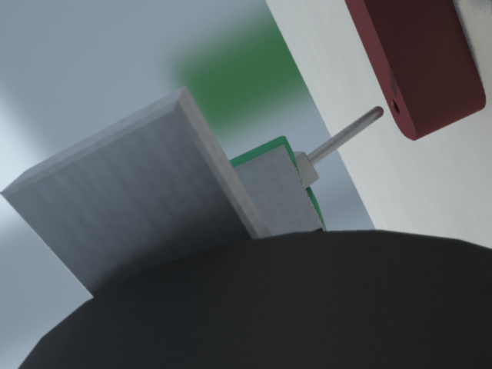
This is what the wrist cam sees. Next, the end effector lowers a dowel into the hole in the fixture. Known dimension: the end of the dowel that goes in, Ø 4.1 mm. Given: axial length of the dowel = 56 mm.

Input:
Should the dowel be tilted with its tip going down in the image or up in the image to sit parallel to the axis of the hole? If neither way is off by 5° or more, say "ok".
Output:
Down
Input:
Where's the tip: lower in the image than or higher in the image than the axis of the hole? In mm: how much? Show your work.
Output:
Tip at [381, 108], hole at [395, 106]
Gap along the axis ≈ 5.4 mm
Pushed straight in, it lands at [397, 101]
Its miss has a component of 4.1 px up in the image
Scale that way ≈ 2.95 px/mm
Offset = 4.1 / 2.95 = 1.4 mm
So: 1.4 mm higher
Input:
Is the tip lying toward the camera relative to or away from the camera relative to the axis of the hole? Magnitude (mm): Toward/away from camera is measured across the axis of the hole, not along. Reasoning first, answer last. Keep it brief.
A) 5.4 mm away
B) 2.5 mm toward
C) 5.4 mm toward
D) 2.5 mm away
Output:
Tip at [381, 108], hole at [395, 106]
Gap along the axis ≈ 5.4 mm
Pushed straight in, it lands at [397, 101]
Its miss has a component of 4.1 px toward the camera
Scale that way ≈ 0.76 px/mm
Offset = 4.1 / 0.76 = 5.4 mm
So: C
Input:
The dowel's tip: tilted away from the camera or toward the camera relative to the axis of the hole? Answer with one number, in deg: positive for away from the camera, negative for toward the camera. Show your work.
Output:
If it were straight, the dowel would be seen about 78° from end-on
It's seen about 59° from end-on
Its tail end leans 78 - 59 = 19° toward the camera, so its tip points away from the camera
So: 19
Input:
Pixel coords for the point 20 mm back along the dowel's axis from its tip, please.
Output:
[336, 141]
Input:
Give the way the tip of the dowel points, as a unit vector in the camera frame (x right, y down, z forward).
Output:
[0.80, -0.57, 0.17]
